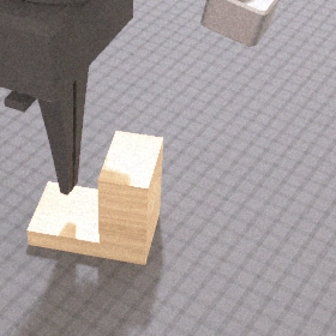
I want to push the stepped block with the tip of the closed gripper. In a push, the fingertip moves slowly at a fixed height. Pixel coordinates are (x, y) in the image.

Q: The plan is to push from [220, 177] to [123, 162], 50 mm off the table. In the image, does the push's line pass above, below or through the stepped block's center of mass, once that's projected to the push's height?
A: Above it

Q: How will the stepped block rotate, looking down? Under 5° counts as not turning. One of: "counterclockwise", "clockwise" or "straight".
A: counterclockwise
